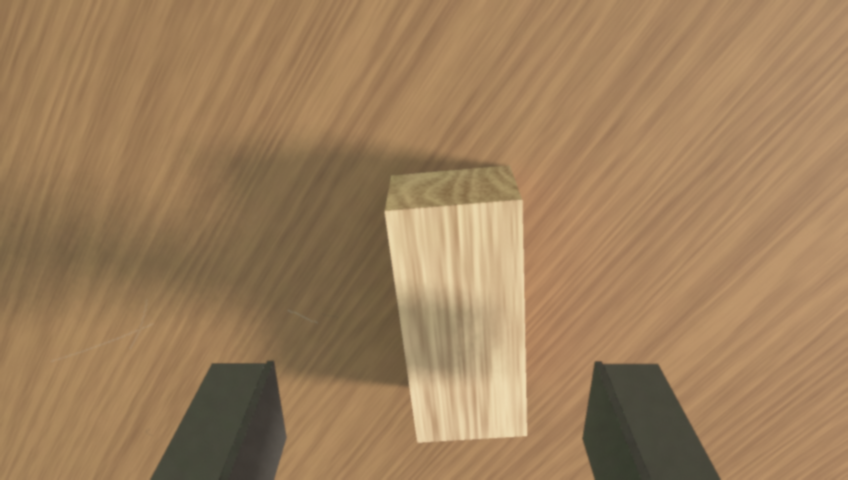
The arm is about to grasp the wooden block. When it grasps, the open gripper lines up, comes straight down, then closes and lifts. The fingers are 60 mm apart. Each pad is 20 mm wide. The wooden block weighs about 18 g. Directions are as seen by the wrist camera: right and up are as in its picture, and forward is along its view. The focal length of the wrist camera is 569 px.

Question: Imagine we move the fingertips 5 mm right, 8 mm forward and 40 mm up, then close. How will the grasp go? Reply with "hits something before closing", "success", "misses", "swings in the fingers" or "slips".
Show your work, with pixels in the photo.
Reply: Open fingertips: [313, 201] and [600, 200]
Their height above the table: 8 mm
Way in: clear.
The fingers overlap it by 11 mm from their tips.
Width at the pads: 26 mm
Once gripped, the pads press on it head-on.
Weight: about 18 g
Center of mass: [461, 310], 25 mm horizontally from the middle of where it's gripped
The pads can hold that.
Answer: success

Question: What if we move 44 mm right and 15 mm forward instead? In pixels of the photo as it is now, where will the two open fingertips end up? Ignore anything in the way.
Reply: [496, 381] and [768, 381]

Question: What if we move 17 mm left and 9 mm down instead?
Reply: [194, 447] and [499, 448]
